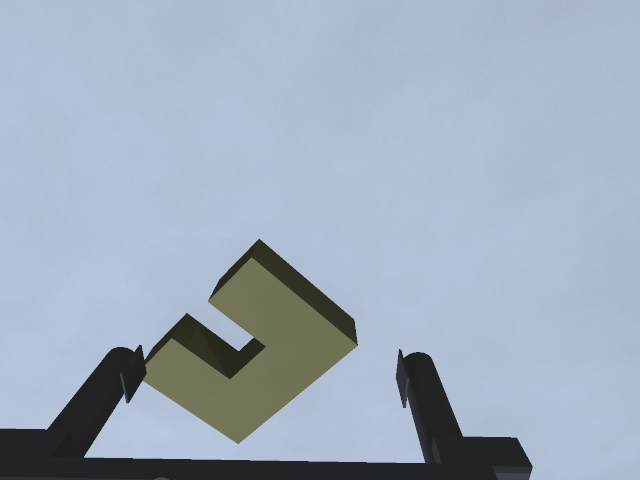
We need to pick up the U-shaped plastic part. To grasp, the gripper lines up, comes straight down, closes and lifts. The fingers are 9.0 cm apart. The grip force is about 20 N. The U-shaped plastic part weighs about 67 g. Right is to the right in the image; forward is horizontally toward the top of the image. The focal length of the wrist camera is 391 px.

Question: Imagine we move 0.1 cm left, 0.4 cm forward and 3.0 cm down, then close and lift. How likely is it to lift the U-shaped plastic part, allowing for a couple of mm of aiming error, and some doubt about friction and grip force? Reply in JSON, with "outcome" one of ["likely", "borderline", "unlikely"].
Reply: {"outcome": "likely"}
